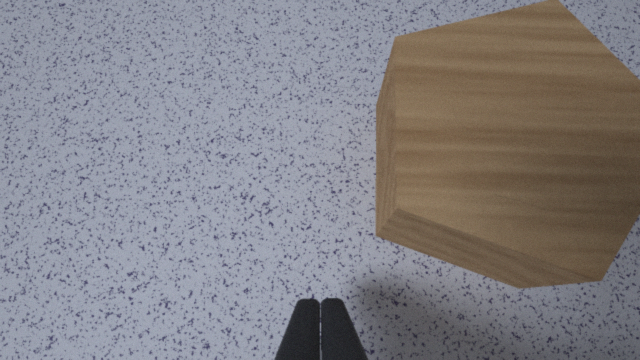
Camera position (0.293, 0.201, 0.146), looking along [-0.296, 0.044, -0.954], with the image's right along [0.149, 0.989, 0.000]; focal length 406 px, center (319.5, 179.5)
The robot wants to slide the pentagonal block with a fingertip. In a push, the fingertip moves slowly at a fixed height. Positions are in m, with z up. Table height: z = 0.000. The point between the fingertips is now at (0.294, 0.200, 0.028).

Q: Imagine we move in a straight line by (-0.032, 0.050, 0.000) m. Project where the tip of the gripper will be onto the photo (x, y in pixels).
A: (466, 177)

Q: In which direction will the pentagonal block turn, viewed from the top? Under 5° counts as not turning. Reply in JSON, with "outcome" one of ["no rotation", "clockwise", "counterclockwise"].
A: {"outcome": "no rotation"}

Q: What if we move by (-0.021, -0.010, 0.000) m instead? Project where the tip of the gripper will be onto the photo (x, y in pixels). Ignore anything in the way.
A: (275, 243)
